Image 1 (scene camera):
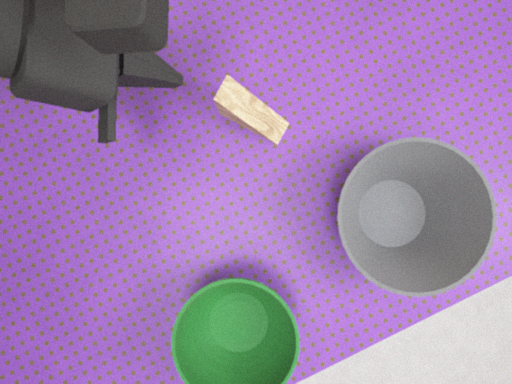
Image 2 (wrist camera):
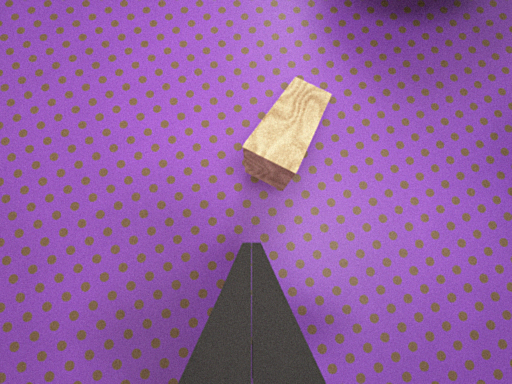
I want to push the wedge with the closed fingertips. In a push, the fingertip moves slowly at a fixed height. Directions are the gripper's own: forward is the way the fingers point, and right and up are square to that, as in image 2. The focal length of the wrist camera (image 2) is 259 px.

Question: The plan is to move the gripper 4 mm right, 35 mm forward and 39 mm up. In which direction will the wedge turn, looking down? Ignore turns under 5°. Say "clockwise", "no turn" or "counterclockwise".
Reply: clockwise
